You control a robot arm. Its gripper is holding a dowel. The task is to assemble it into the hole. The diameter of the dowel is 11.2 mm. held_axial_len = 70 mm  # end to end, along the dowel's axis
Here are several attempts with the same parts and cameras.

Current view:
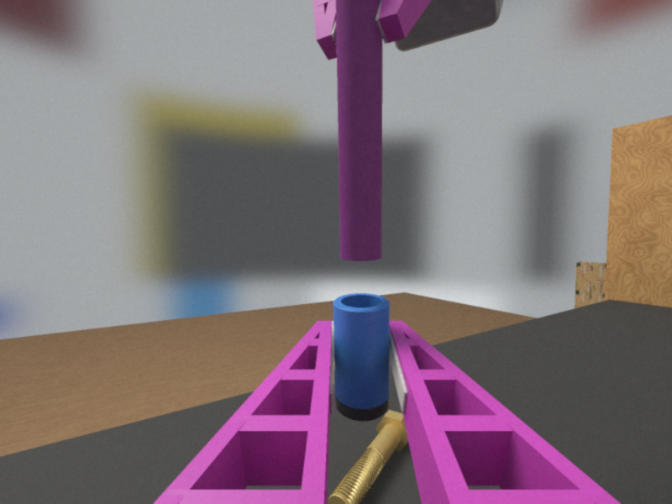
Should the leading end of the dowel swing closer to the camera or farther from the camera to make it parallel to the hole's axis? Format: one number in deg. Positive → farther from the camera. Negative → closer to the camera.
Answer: 0
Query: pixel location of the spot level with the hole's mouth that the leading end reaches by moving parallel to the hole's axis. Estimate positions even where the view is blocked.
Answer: (361, 300)

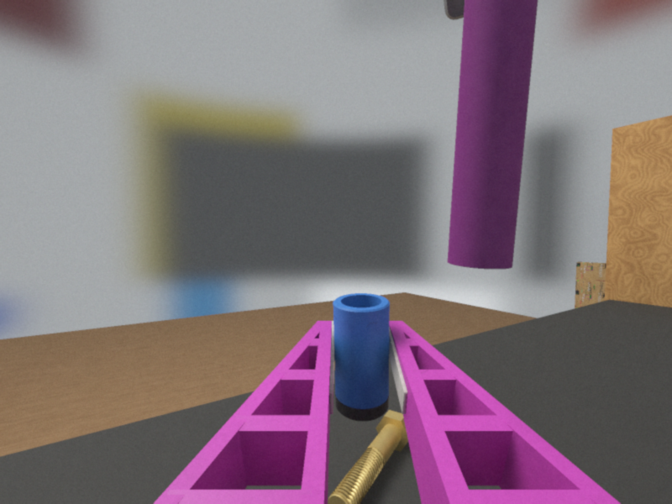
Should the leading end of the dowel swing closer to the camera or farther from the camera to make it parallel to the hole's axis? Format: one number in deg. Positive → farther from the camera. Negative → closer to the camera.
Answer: 3
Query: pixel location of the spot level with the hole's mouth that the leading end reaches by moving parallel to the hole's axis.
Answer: (473, 342)

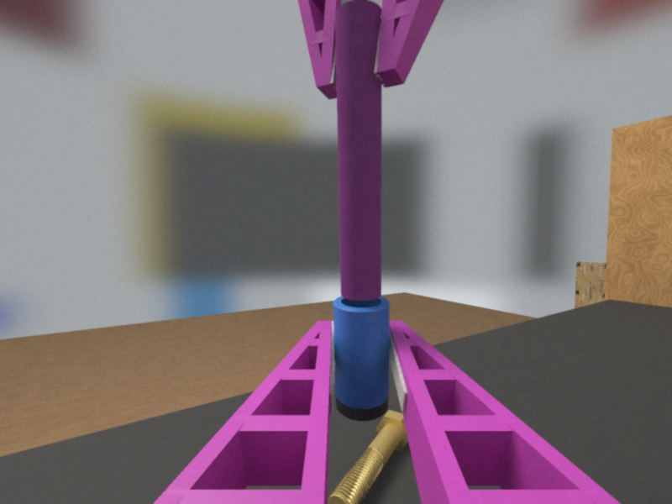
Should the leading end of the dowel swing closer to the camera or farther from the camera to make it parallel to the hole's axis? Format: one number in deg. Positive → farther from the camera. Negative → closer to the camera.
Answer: 0
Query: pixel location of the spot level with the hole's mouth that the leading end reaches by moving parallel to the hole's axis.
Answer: (361, 300)

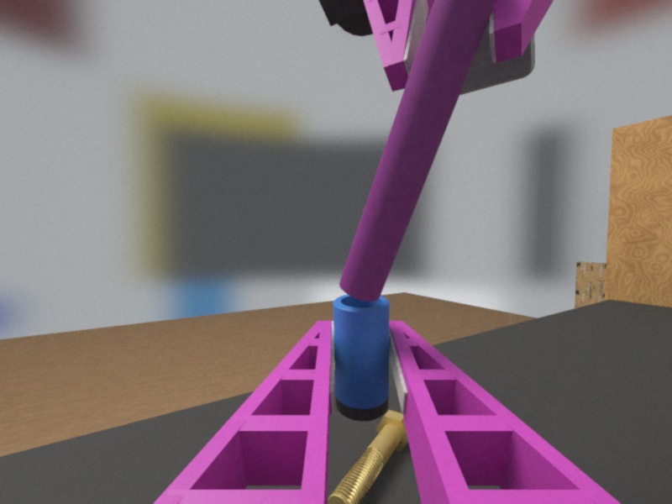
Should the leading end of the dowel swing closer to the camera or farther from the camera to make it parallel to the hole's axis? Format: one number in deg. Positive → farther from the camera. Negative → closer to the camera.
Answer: -10
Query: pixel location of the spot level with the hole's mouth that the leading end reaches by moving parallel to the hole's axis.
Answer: (359, 306)

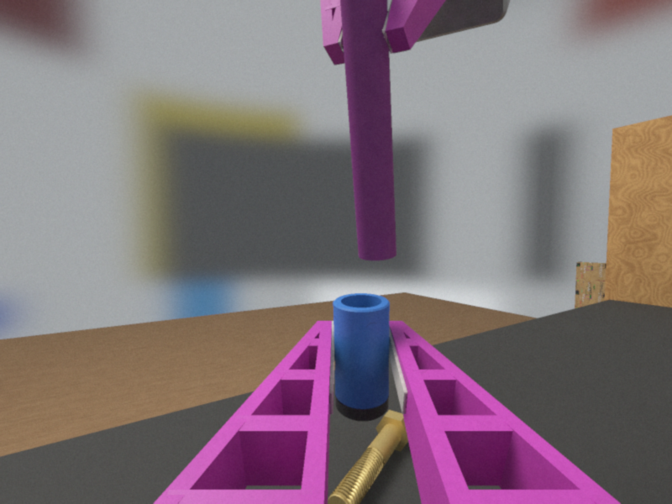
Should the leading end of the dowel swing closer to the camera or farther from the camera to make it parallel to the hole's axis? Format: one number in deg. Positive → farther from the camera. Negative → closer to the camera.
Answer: -7
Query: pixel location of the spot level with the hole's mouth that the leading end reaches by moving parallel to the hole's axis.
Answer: (377, 292)

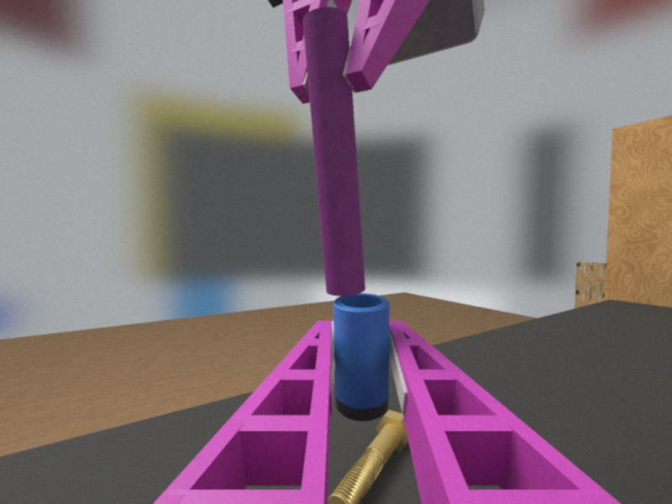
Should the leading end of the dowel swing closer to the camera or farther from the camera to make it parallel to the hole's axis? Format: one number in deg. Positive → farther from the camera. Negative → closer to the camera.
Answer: 1
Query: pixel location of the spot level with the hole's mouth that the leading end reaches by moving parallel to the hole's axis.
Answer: (345, 298)

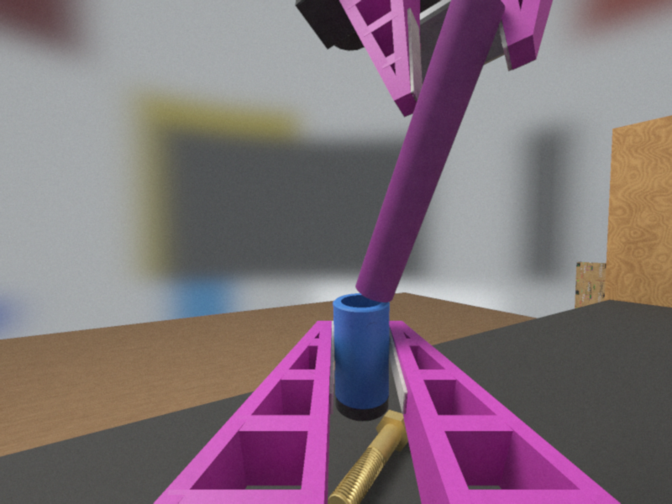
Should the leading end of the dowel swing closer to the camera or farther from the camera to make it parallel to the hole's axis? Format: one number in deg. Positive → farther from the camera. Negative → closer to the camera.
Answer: -9
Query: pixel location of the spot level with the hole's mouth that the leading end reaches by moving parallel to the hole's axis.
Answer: (374, 298)

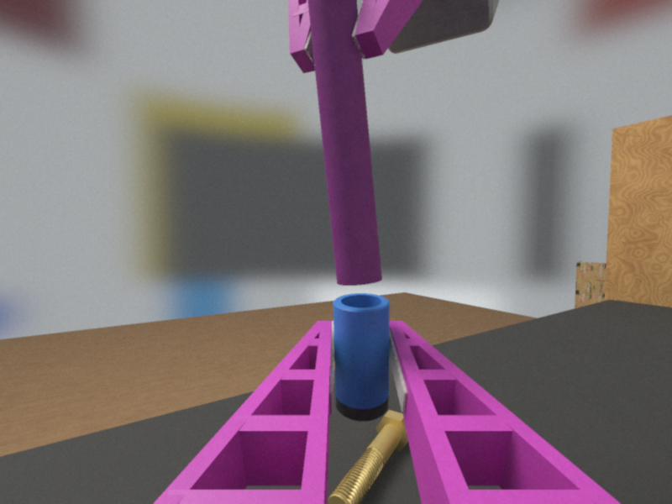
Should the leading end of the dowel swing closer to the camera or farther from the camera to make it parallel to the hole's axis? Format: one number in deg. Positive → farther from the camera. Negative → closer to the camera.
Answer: 5
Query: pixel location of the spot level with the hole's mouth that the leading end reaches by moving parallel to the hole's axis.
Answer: (359, 312)
